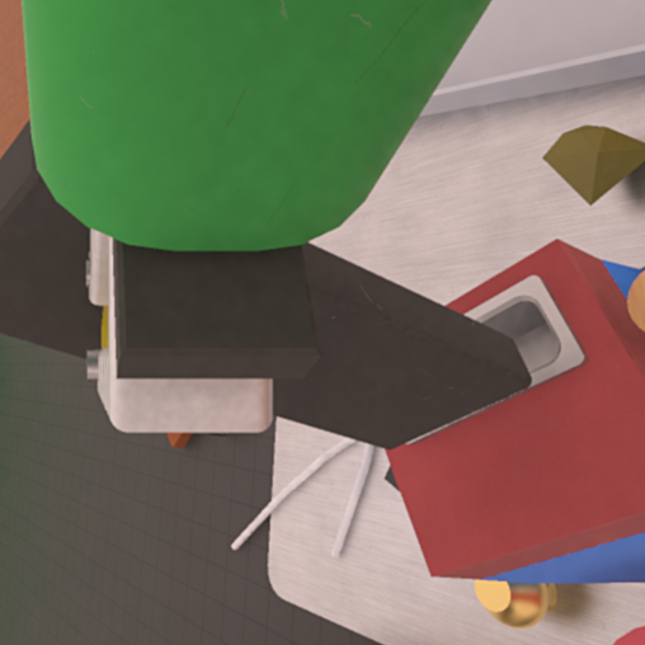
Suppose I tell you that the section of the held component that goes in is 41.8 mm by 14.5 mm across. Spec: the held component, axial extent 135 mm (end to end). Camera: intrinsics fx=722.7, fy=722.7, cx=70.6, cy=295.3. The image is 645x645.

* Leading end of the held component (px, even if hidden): [447, 396]
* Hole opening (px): [466, 364]
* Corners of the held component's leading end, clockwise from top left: [376, 407], [510, 339], [531, 383], [390, 448]
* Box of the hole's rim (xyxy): [388, 293, 562, 427]
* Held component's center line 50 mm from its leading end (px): [312, 346]
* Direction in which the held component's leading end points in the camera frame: [0.84, 0.29, 0.46]
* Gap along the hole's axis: 17 mm
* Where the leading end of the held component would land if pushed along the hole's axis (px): [484, 406]

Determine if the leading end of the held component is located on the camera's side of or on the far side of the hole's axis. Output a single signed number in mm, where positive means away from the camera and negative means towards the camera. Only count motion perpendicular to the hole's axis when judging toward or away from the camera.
-8

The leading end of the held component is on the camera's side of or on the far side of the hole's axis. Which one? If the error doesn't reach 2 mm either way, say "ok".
Camera's side

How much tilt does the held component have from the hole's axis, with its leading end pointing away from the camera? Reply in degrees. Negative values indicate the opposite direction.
-1

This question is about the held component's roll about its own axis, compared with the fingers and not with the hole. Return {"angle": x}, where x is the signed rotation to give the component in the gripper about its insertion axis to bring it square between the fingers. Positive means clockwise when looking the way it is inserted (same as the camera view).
{"angle": 9}

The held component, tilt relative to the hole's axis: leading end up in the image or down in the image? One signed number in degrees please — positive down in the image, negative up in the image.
4

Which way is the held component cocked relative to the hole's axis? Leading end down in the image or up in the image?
Down
